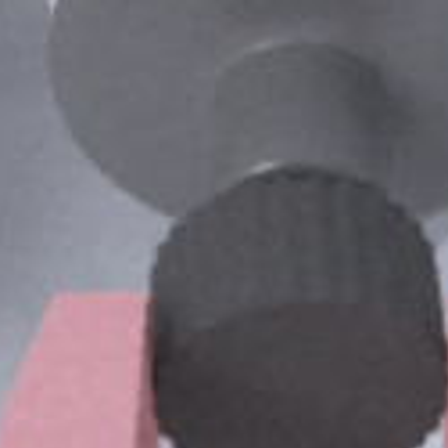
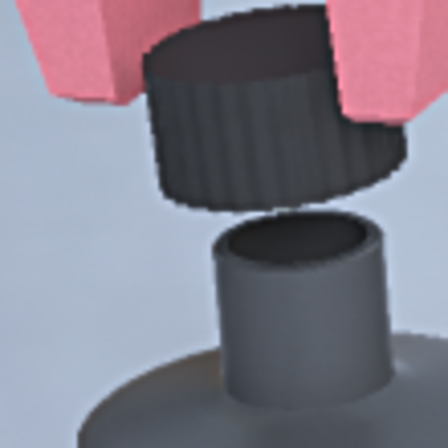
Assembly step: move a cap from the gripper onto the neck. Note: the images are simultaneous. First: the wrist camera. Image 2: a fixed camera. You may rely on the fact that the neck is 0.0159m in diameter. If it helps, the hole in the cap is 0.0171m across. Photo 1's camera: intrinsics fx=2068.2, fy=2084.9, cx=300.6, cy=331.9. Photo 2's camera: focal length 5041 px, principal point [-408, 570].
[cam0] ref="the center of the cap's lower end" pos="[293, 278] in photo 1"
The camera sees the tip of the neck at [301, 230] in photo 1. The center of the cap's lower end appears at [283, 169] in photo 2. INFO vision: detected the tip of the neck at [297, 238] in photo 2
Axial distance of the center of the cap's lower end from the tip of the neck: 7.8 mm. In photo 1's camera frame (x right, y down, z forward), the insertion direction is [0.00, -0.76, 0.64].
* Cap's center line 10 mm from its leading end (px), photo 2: [269, 66]
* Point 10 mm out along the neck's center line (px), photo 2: [289, 136]

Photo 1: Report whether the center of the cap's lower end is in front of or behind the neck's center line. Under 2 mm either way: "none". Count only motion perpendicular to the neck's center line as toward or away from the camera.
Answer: In front
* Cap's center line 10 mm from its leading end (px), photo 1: [300, 377]

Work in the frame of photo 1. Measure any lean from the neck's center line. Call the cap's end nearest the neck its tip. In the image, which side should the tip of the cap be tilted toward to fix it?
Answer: Right

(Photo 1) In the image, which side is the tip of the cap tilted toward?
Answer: Left
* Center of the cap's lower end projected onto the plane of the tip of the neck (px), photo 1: [293, 205]
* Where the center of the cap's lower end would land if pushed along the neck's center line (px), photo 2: [290, 250]
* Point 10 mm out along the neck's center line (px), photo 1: [301, 323]
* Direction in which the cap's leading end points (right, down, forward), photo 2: [0.18, 0.91, 0.37]

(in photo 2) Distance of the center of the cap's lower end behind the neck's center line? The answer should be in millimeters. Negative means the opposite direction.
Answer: -2.9
